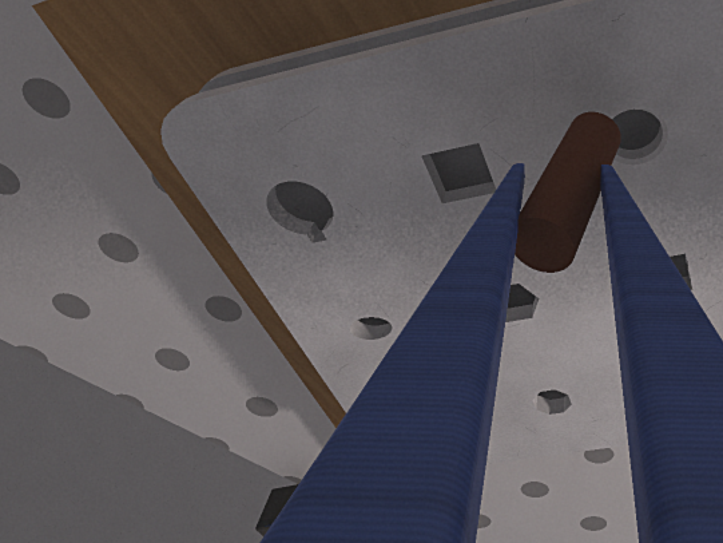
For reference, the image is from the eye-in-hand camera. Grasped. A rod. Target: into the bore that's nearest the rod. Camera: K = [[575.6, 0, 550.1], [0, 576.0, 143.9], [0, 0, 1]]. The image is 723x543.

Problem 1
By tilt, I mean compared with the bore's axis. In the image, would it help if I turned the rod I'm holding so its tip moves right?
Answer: No
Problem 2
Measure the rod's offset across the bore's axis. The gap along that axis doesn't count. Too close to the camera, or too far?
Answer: Too close.
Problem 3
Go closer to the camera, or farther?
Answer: Farther.
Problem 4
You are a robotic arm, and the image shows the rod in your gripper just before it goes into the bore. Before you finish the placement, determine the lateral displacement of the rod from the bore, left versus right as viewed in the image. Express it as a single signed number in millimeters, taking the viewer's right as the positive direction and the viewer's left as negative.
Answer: -9 mm
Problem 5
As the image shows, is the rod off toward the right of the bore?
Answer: No
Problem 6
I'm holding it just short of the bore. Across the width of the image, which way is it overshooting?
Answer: To the left.
